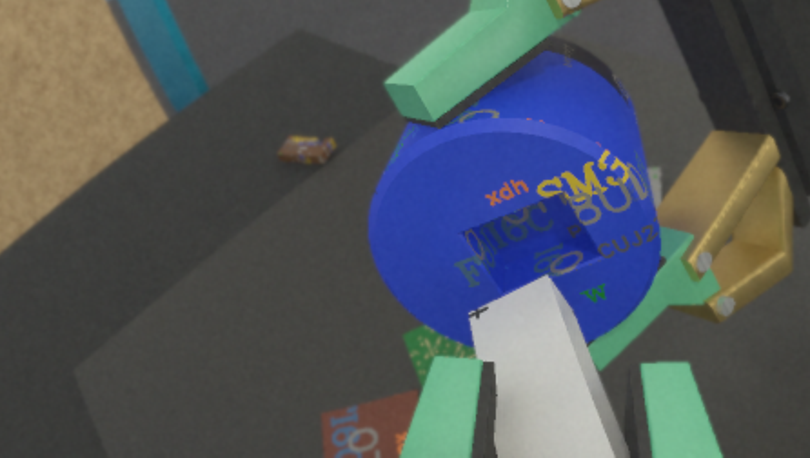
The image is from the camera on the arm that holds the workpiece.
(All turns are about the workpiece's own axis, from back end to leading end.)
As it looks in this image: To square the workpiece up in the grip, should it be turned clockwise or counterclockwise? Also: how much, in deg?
Clockwise, 27 degrees

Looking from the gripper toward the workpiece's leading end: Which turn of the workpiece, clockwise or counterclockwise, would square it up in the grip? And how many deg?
Clockwise, 27 degrees

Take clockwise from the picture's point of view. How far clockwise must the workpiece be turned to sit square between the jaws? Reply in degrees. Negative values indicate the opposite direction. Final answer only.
27
